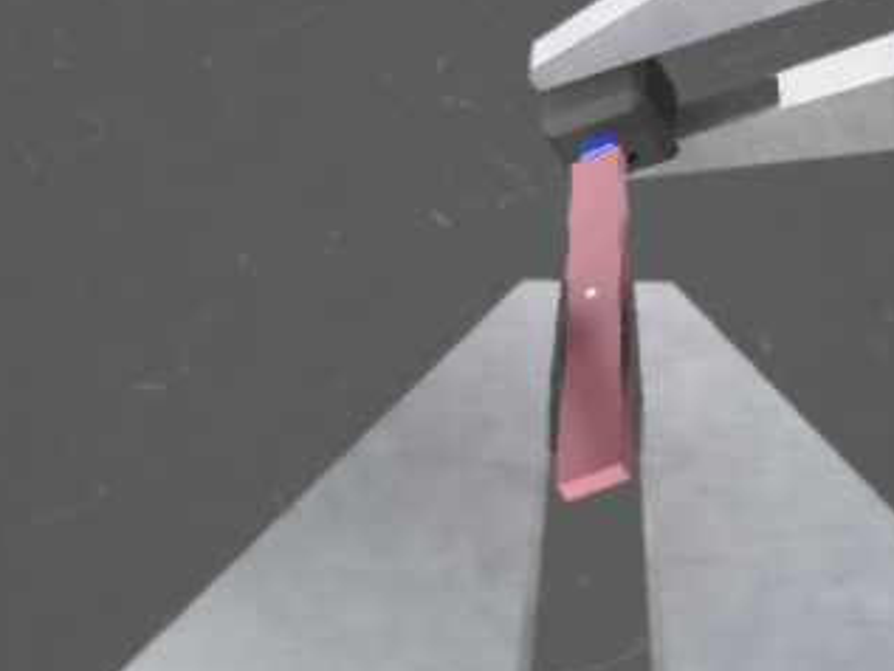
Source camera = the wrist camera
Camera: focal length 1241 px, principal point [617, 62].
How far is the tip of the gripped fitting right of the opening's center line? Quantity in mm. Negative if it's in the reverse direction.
-3.9

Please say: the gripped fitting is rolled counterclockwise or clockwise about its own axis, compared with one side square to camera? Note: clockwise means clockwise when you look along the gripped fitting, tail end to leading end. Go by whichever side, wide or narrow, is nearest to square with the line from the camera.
counterclockwise

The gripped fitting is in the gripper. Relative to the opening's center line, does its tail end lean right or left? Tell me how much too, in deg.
right, 1°

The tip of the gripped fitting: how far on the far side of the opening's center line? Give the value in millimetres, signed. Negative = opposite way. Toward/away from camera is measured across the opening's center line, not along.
-7.5

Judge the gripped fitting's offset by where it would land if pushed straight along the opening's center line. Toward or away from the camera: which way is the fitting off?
Toward the camera

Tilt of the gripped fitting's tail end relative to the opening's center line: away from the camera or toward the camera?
toward

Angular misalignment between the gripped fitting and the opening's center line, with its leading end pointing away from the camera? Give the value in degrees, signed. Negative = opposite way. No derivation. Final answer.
14

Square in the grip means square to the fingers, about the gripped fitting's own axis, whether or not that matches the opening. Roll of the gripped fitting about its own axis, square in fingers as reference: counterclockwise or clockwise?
counterclockwise

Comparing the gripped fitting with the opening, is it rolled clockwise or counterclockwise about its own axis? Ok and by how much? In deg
Unclear from this view: probably between 19° clockwise and 10° counterclockwise. A closer look or another angle would help.

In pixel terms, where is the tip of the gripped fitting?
[599, 143]

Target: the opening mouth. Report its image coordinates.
[622, 160]

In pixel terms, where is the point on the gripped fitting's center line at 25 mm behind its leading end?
[597, 233]

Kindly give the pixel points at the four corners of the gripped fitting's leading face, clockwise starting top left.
[581, 145], [611, 132], [616, 141], [587, 154]

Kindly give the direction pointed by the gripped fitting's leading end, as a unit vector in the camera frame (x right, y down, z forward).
[0.00, -0.45, 0.89]

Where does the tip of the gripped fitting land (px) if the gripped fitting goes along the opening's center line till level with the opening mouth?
[599, 127]
